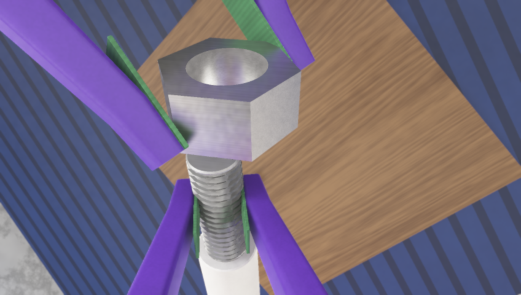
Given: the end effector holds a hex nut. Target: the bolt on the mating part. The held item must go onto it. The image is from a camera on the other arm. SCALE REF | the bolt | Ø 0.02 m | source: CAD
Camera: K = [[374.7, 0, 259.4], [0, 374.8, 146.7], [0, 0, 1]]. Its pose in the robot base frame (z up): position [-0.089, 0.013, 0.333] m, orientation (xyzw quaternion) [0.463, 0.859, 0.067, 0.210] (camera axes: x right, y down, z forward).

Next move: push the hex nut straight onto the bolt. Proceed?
No. Swing the hex nut's rear end 3° to the near side, pivoting on its leading end. Shift the hex nut 6.7 mm left and 14.8 mm to the far side. Then push it straight on.
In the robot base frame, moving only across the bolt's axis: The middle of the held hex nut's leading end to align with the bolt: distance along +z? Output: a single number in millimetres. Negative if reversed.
-9.3
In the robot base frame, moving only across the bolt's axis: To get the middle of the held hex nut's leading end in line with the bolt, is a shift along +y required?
No
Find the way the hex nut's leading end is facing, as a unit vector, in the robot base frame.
[0.86, 0.40, -0.33]
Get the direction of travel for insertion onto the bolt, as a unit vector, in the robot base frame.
[0.84, 0.39, -0.39]
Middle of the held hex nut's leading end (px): (231, 121)
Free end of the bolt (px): (213, 153)
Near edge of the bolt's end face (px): (214, 171)
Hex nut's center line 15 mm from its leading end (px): (227, 72)
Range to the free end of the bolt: 13.2 cm
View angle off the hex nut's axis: 55°
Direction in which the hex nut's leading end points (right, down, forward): [0.01, 0.78, 0.63]
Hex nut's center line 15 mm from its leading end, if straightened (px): (226, 74)
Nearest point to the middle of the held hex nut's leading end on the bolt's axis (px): (204, 94)
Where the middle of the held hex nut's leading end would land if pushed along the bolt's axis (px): (237, 181)
